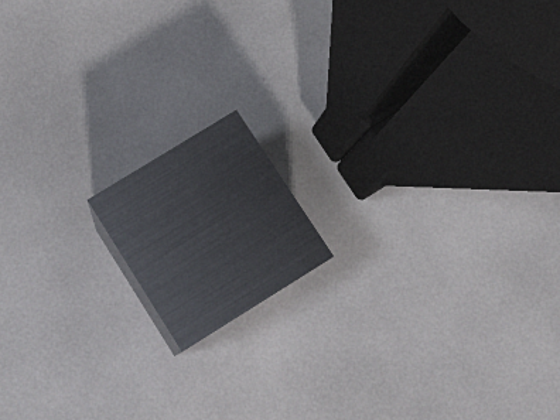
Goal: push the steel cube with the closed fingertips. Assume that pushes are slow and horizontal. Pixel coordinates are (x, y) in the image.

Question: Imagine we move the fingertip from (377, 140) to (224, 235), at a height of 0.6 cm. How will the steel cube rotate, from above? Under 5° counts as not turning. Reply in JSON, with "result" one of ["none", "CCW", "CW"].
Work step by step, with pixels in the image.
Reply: In the image, it goes mostly left.
The center of mass is at (203, 242). Projected to the push's height, it's at (199, 250).
The push's line passes through the center of mass.
Pushing left, through the center of mass, slides it with almost no turn.
Answer: {"result": "none"}
